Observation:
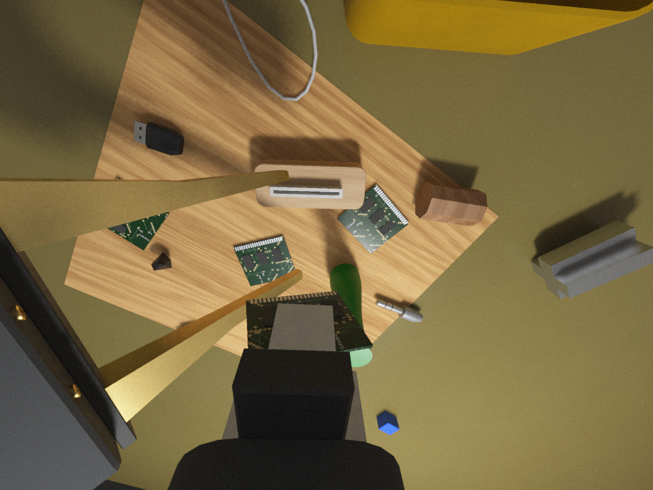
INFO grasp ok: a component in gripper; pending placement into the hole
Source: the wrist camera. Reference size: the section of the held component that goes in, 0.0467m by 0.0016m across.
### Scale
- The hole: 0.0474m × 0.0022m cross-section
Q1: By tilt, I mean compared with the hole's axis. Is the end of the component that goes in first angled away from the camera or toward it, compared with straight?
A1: away
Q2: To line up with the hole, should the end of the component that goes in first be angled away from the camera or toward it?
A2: toward
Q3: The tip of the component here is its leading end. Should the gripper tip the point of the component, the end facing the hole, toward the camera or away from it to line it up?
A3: Toward the camera
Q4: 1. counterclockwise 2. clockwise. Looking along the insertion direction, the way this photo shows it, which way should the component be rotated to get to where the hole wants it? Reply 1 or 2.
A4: 1
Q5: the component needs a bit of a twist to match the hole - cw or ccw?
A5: ccw
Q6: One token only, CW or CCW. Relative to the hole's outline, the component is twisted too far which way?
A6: CW
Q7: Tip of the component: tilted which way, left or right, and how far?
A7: 14° to the left
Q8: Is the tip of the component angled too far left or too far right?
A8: Too far left
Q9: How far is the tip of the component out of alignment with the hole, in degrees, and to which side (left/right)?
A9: 14 degrees, left
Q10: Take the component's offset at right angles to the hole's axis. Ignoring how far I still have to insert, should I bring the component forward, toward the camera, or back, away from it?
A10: I should bring it forward.
